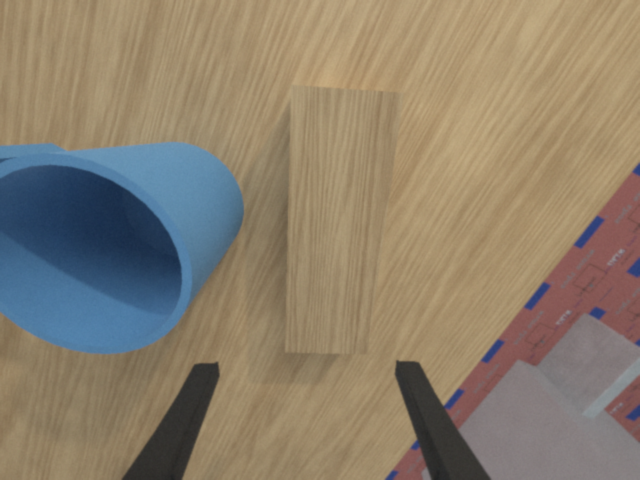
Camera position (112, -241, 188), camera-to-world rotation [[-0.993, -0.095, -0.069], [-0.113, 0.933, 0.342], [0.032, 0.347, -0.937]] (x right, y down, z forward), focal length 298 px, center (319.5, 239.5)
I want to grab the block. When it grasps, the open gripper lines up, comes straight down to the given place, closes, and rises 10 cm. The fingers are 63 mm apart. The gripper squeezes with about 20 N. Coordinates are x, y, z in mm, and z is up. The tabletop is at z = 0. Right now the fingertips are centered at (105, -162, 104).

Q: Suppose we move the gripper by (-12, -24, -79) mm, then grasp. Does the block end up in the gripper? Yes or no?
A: Yes
